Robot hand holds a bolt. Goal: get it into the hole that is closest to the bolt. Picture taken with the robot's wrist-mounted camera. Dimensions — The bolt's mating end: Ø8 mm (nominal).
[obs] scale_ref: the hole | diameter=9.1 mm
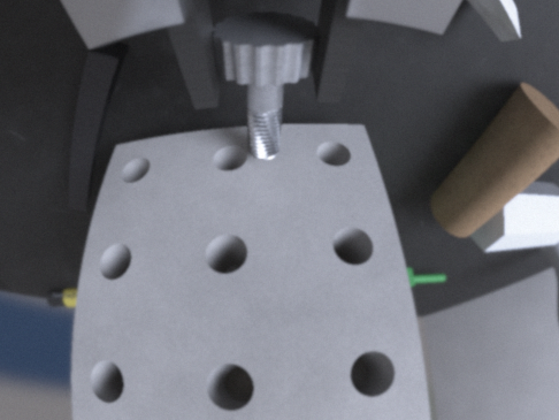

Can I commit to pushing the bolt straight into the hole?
No. Swing the bolt's back end 2° left, pivoting on its tip. Shift the bolt 8.9 mm left. Then guide it straight in.
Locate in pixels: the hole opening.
(230, 157)
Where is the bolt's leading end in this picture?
(264, 149)
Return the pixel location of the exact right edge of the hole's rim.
(247, 155)
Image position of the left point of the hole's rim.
(213, 160)
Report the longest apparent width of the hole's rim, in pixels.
35
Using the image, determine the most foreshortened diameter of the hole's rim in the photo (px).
24
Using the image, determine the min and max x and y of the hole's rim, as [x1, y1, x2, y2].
[213, 145, 247, 171]
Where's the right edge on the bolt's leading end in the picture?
(278, 148)
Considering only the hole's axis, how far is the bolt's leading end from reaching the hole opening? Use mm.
1.4 mm
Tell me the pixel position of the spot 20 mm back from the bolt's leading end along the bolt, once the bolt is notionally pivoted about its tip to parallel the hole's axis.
(260, 83)
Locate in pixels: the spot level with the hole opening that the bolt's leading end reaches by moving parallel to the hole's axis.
(264, 153)
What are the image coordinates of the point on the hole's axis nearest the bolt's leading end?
(229, 154)
